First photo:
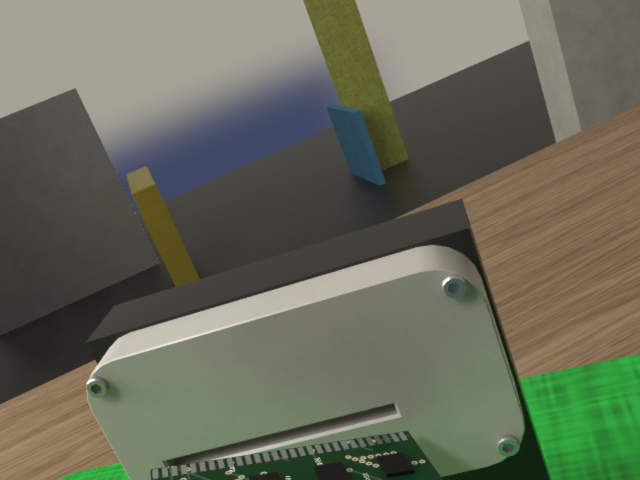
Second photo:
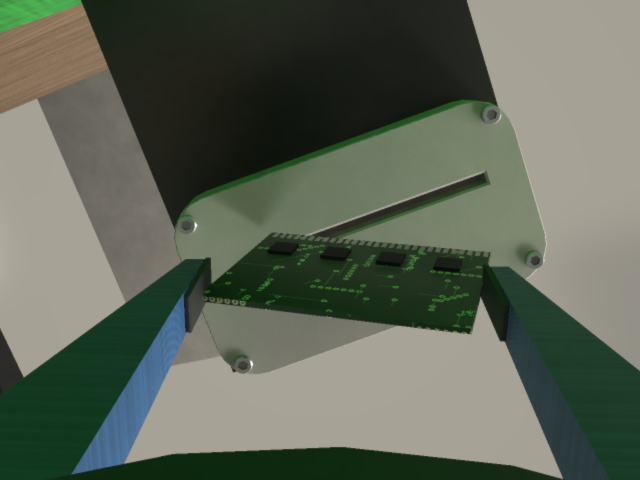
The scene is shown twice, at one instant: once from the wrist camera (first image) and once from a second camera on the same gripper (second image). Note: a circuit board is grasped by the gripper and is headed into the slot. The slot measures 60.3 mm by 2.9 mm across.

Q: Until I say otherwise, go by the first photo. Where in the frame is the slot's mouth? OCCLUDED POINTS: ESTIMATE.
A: (277, 439)
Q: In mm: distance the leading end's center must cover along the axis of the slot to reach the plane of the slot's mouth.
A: 11.8 mm
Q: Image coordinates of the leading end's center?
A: (284, 451)
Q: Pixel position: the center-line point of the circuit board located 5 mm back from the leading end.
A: (289, 463)
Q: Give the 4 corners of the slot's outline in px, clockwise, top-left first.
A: (165, 462), (394, 405), (397, 415), (170, 471)
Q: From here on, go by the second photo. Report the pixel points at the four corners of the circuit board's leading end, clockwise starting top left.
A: (275, 232), (486, 251), (486, 257), (275, 237)
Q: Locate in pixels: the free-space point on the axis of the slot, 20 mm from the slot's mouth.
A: (395, 228)
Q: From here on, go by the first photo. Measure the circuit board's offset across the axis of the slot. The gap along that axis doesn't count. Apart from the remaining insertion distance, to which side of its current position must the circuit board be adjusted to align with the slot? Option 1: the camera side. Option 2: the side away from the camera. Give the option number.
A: 2
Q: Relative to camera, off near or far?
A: Near
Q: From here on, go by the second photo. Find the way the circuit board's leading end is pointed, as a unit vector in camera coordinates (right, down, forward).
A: [0.29, -0.31, 0.91]
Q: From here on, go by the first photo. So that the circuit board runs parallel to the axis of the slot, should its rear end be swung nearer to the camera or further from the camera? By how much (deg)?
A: further, 11.3°
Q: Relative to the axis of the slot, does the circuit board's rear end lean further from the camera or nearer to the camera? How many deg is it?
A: nearer, 11.3°
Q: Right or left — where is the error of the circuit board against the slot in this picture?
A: Right
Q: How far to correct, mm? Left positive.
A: 2.2 mm
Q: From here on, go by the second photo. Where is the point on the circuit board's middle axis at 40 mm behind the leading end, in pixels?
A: (336, 302)
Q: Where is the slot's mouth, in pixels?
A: (384, 214)
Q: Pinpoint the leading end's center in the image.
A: (376, 244)
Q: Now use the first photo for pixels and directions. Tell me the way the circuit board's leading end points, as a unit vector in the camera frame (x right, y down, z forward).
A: [-0.25, -0.26, 0.93]
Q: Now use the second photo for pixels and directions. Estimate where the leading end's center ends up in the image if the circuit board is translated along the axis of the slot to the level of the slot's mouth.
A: (371, 235)
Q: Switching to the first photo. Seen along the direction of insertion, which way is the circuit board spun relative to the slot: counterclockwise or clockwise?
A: It's spun clockwise.
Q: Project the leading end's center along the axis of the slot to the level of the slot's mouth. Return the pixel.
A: (291, 420)
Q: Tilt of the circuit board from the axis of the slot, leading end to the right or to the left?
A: left
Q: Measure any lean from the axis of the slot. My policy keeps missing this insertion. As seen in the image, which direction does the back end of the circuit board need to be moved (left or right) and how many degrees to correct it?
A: Left, 18.1 degrees
